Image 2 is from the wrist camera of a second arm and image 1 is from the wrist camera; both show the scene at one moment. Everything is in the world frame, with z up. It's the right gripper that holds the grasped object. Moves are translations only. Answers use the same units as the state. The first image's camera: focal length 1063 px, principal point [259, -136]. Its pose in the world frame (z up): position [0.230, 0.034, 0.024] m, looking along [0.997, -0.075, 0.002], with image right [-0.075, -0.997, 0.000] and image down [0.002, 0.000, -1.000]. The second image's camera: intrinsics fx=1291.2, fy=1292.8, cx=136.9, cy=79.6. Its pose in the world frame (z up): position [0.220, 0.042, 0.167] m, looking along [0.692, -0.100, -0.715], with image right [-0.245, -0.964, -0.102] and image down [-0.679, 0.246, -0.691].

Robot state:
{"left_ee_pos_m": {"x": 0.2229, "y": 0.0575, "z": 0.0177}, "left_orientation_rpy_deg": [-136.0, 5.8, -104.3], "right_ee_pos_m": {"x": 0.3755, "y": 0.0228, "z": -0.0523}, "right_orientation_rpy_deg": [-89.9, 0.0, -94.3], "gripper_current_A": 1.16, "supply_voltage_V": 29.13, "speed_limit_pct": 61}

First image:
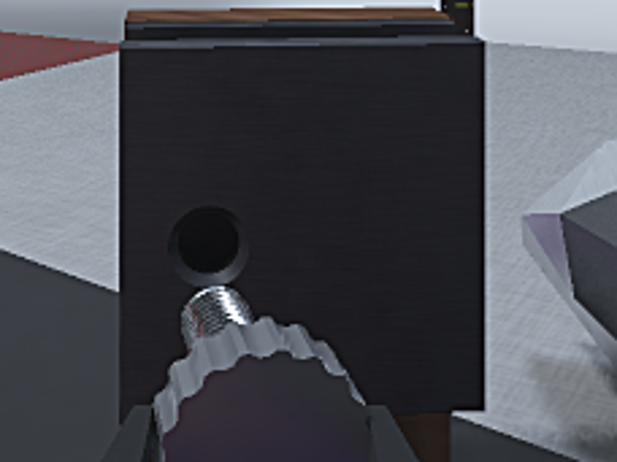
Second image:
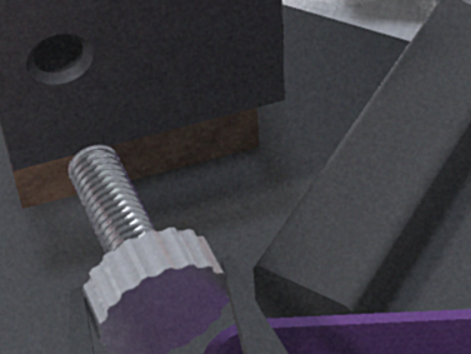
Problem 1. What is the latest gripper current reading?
1.16 A

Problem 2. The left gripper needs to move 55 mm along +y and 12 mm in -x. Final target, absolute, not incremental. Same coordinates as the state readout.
{"x": 0.2109, "y": 0.1125, "z": 0.0177}
